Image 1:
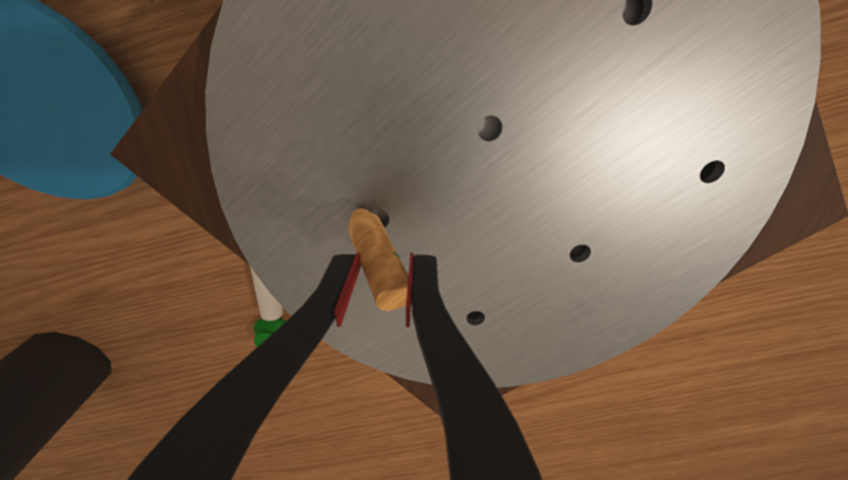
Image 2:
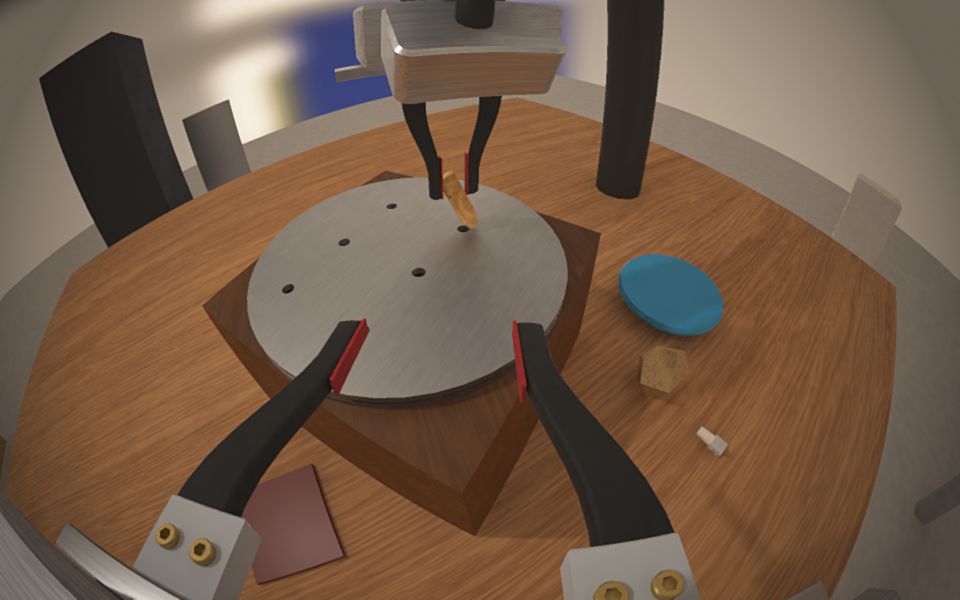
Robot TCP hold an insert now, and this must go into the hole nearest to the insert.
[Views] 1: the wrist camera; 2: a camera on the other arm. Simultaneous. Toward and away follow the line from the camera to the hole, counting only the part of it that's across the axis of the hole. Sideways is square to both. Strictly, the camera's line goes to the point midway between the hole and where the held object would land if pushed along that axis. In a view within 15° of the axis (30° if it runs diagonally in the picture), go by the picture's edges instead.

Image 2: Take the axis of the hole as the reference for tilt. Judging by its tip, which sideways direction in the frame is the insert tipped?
Right
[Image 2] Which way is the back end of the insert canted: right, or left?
It's canted left.
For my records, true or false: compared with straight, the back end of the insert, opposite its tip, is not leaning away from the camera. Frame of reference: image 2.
False
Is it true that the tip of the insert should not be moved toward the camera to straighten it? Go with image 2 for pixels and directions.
Yes
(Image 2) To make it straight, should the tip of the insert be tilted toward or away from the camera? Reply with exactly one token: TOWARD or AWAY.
AWAY
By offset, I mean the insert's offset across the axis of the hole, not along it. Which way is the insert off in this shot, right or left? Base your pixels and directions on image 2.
It's off to the right.
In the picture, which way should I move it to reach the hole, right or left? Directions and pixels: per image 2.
left
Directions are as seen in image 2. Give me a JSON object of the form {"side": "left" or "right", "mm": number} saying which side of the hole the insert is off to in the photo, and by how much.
{"side": "right", "mm": 6.9}
